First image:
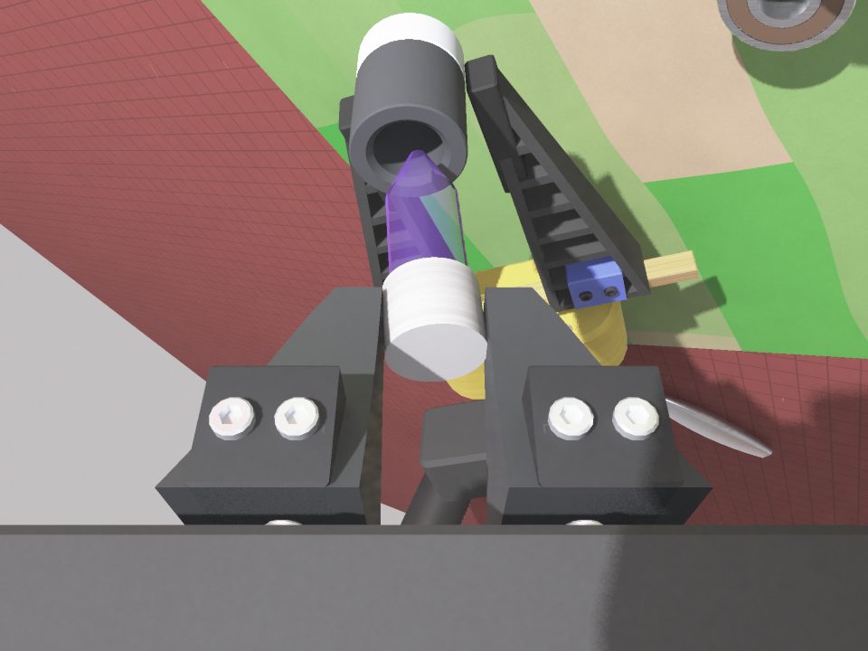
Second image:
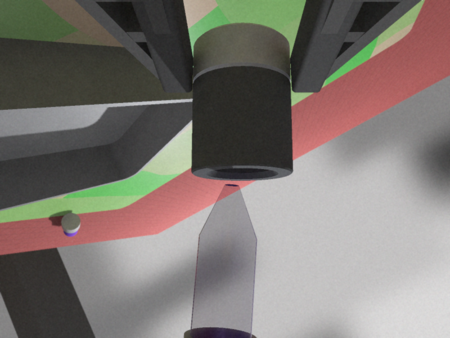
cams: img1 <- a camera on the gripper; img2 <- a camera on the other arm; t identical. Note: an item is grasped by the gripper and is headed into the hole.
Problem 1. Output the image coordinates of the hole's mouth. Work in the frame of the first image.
(408, 154)
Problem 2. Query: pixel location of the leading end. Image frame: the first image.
(417, 156)
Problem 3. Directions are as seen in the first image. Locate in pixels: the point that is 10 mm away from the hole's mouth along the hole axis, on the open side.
(407, 187)
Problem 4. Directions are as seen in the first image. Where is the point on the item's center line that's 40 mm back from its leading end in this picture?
(432, 308)
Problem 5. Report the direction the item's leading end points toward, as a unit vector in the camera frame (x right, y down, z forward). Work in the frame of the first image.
[-0.08, -0.81, 0.59]
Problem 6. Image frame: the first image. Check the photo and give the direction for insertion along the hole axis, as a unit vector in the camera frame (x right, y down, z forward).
[0.00, -0.81, 0.59]
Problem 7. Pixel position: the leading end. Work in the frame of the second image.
(231, 185)
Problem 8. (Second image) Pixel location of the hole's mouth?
(242, 174)
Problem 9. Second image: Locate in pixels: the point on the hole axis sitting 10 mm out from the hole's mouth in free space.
(242, 214)
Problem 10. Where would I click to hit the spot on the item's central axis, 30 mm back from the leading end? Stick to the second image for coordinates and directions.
(222, 309)
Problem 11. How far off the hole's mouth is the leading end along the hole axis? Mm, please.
3 mm
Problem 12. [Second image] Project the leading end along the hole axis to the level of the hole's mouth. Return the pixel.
(231, 174)
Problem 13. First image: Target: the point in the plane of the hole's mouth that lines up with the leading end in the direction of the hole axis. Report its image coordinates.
(418, 148)
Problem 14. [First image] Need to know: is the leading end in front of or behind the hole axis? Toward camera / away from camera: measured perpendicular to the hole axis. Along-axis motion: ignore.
In front
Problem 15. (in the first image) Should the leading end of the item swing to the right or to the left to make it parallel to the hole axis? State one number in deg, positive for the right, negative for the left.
4
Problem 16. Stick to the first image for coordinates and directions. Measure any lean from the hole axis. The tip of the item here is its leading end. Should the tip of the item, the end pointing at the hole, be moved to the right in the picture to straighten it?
Yes
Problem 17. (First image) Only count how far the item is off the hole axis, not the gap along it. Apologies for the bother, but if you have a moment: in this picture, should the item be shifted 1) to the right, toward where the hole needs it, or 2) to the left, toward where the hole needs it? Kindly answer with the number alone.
2
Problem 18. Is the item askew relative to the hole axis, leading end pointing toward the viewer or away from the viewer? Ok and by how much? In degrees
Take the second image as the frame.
Away, 1°
